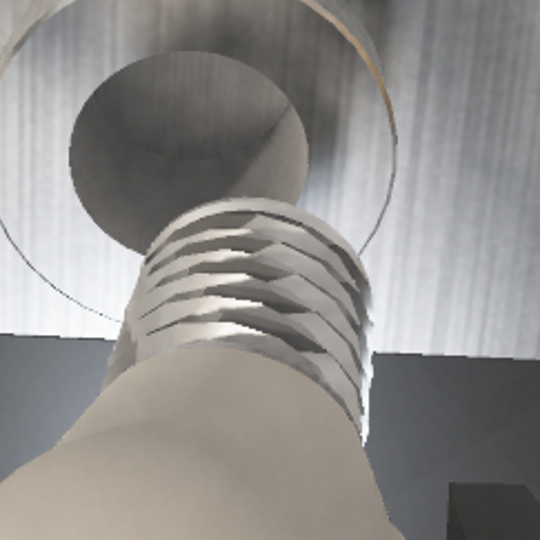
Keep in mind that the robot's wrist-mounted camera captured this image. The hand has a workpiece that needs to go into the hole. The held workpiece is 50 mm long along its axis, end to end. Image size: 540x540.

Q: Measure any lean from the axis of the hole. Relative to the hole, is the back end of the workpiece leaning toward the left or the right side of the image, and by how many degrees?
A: Toward the left side, 8 degrees

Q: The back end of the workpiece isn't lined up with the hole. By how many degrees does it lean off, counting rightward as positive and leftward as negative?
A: -8°

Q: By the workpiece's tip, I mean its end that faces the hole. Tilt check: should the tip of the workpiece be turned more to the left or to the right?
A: left

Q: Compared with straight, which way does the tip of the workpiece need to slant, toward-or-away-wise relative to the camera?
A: Away from the camera

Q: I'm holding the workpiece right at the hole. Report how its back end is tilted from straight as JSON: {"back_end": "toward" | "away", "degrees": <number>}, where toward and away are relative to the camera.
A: {"back_end": "away", "degrees": 3}

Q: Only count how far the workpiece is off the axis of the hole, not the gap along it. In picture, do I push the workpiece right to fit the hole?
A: No

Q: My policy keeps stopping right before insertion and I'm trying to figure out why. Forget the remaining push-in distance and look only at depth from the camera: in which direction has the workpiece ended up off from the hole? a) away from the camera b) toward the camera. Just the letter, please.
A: a
